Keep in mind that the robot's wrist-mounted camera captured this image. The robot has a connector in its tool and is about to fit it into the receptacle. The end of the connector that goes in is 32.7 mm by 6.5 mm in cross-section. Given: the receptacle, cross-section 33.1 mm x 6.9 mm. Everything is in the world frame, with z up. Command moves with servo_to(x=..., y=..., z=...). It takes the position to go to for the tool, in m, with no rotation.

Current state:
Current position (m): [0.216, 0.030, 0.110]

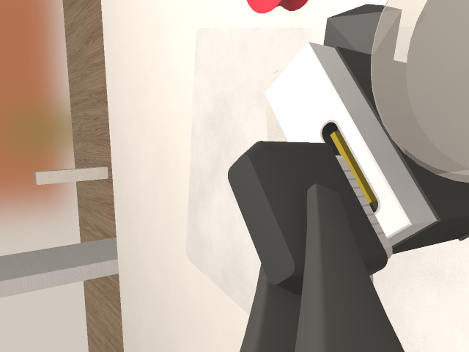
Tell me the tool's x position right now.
0.216
